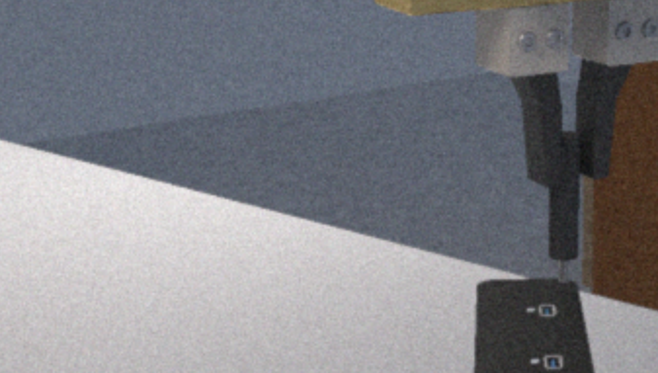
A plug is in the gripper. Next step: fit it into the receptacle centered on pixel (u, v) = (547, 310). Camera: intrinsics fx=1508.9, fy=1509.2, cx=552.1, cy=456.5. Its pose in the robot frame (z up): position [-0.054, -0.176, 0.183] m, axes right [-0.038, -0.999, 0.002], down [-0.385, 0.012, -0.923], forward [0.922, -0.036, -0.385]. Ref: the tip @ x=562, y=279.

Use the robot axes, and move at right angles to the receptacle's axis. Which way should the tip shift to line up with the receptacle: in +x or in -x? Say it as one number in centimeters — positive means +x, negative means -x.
-1.86
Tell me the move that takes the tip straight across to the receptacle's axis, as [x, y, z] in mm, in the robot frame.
[-18.6, 4.9, 0.0]
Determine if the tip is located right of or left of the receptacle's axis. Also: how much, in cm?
right, 0.42 cm
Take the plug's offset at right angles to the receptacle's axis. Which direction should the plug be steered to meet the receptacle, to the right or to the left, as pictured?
It should be steered to the left.
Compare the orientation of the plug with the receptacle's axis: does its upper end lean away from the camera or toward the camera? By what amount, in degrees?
toward, 3.3 degrees
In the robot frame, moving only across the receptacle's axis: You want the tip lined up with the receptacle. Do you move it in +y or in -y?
+y
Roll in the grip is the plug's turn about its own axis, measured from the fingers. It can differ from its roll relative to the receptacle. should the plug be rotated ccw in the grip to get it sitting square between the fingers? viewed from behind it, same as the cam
yes
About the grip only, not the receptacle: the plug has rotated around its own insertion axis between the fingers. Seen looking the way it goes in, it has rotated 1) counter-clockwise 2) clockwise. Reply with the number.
2
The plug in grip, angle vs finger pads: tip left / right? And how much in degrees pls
0.0 degrees
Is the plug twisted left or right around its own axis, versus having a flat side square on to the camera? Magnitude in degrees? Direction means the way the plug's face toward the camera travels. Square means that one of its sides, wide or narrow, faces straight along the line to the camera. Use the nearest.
Unclear from this view: probably between 6.0 degrees left and 25.0 degrees right. I'd look again from closer, or from another side.
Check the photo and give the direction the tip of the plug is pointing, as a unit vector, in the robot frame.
[0.06, 0.01, -1.00]
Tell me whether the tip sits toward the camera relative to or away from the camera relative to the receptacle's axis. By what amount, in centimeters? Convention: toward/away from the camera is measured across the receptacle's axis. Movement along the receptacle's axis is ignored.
away, 1.87 cm
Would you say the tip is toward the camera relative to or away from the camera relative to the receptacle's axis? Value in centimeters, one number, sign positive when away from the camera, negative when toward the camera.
1.87
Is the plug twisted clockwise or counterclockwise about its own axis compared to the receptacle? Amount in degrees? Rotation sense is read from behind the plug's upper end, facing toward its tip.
Hard to tell from this view: somewhere between 11.0 degrees clockwise and 19.0 degrees counterclockwise. A closer look or another angle would help.
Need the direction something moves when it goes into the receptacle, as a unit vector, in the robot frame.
[0.00, 0.00, -1.00]
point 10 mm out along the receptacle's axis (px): x=547, y=273
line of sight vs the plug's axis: 70.8 degrees
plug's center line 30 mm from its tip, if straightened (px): x=563, y=170
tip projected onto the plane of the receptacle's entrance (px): x=562, y=290
